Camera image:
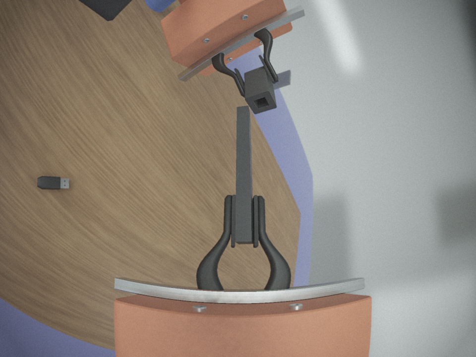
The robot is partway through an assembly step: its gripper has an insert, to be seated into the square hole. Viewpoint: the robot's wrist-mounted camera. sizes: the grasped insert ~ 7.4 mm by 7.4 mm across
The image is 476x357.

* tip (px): [243, 109]
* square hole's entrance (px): [261, 103]
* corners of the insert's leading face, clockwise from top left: [236, 106], [248, 105], [250, 112], [238, 114]
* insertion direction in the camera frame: [0.01, -0.90, 0.43]
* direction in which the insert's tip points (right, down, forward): [0.01, -0.90, 0.43]
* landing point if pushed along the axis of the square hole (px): [243, 99]
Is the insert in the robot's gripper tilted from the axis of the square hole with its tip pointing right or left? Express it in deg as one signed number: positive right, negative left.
0
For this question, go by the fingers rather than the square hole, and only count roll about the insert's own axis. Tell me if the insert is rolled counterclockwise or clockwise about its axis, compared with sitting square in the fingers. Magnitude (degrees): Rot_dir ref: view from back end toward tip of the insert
Can't tell exactly from this view: probably between 3° clockwise and 28° counterclockwise. A closer look or another angle would help.
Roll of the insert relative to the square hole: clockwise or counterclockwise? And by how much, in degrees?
Hard to tell from this view: probably between 21° clockwise and 10° counterclockwise. A closer look or another angle would help.
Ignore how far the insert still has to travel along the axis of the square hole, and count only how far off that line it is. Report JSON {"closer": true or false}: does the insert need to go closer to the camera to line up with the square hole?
{"closer": false}
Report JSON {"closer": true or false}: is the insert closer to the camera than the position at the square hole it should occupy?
{"closer": true}
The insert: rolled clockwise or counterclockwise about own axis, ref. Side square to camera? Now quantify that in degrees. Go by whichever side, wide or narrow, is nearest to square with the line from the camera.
Unclear from this view: probably between 4° clockwise and 27° counterclockwise. I'd look again from closer, or from another side.
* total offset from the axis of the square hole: 13 mm
